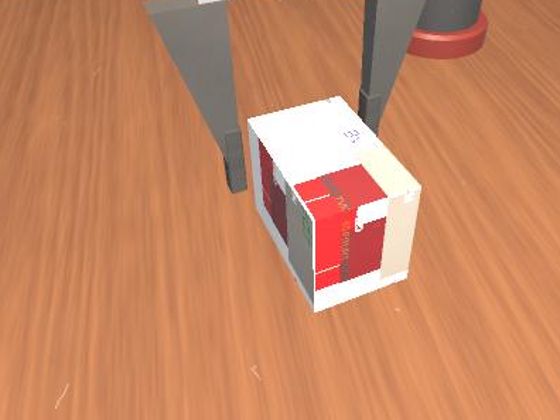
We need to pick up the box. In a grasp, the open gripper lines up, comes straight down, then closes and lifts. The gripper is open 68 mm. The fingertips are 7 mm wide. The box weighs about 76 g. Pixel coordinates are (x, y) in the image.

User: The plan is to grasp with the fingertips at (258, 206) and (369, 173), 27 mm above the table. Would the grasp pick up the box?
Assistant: Yes
